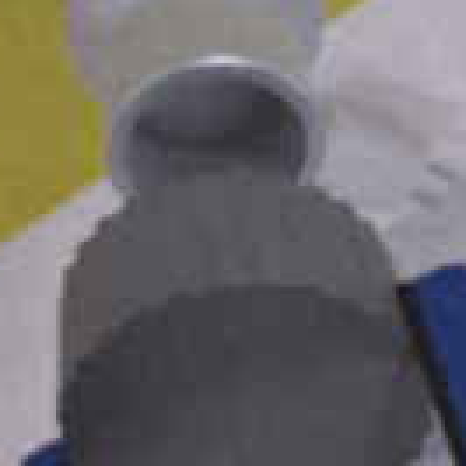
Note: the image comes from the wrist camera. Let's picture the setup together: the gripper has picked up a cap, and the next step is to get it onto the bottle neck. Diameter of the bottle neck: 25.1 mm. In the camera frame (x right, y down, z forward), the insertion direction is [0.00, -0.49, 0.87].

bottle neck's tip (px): (215, 153)
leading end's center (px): (227, 304)
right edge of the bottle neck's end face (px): (323, 137)
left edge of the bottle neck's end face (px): (110, 169)
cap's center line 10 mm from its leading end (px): (240, 387)
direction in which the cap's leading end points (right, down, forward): [0.00, -0.49, 0.87]
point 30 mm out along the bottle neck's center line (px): (252, 359)
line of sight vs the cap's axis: 45 deg
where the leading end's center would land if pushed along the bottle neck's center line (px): (204, 159)
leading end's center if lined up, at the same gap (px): (241, 297)

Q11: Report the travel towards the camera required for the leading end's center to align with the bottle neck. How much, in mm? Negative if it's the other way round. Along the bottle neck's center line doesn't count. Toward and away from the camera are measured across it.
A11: 0.6
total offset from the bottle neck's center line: 1.6 mm
